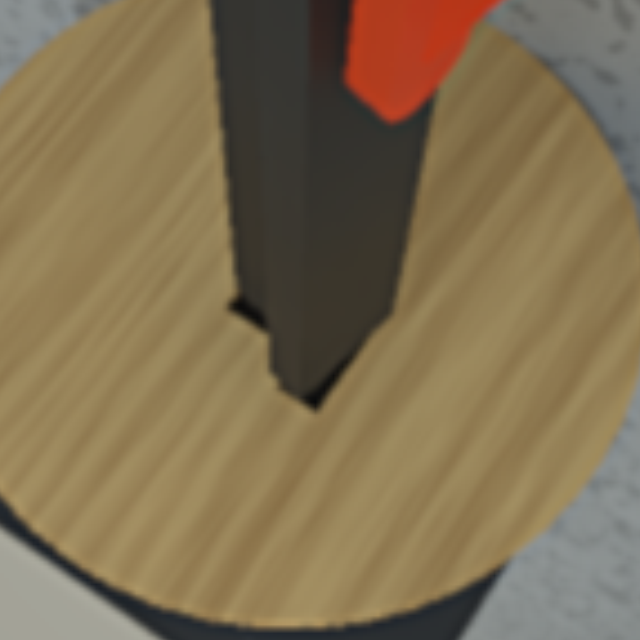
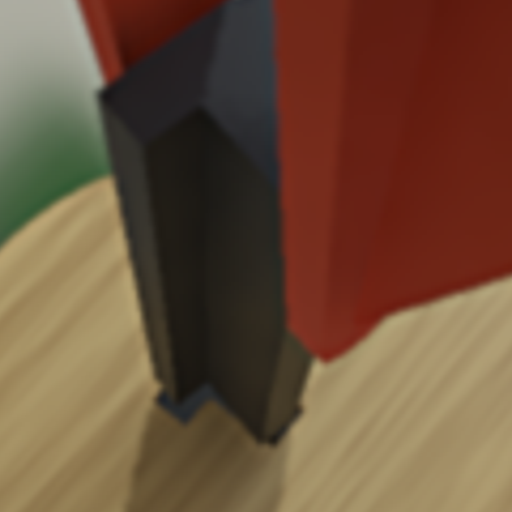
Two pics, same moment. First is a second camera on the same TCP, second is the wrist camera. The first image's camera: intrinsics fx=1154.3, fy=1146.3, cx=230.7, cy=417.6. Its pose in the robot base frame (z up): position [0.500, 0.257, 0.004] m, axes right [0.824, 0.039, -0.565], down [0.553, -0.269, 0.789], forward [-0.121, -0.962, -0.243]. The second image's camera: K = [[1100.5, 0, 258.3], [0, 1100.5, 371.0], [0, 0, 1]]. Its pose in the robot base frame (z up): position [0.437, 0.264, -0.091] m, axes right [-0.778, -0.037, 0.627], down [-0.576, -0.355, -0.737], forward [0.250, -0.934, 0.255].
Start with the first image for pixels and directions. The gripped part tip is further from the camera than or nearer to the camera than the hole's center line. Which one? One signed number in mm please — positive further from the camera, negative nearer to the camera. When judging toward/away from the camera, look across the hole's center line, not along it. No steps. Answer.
0.2
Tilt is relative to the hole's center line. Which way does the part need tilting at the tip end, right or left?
Left
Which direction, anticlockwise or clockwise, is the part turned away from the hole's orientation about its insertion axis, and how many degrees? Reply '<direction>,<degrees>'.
clockwise,12
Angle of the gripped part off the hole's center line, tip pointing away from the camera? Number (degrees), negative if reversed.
-3
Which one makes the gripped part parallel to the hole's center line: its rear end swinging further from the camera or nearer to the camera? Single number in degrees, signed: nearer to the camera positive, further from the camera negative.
3
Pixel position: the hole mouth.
(296, 322)
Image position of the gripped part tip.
(299, 314)
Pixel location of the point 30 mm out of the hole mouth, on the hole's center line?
(310, 227)
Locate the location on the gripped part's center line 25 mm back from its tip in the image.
(301, 222)
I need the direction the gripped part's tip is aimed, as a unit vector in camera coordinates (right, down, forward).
[0.05, 0.36, 0.93]
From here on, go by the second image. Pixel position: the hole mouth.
(240, 390)
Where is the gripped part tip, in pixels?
(239, 386)
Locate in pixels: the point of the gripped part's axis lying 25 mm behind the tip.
(243, 339)
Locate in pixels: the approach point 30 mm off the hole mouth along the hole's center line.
(237, 318)
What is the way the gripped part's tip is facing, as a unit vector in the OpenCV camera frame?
[-0.04, 0.26, 0.97]
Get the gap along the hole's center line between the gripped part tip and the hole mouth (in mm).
2.5
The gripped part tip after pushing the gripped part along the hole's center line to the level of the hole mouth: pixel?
(239, 391)
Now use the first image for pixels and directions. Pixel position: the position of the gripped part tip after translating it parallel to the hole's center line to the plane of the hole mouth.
(298, 321)
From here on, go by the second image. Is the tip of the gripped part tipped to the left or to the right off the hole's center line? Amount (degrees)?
2° left
